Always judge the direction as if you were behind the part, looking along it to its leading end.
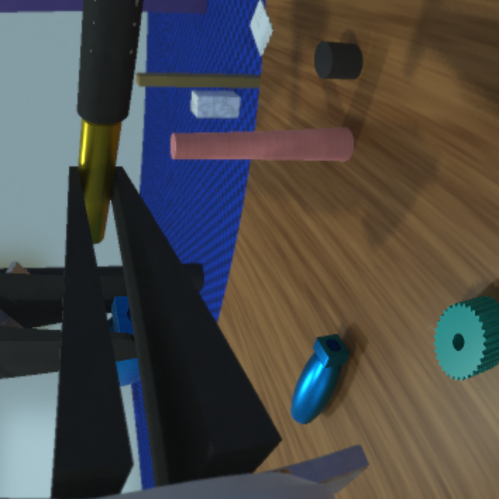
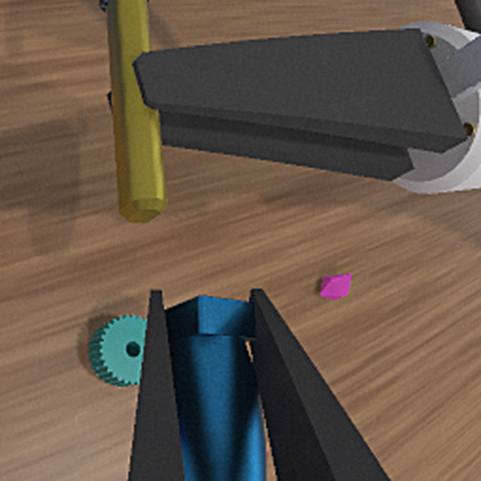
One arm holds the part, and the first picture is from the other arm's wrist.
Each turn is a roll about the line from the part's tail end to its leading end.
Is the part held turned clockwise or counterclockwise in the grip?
Clockwise
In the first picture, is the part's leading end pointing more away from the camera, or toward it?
Toward
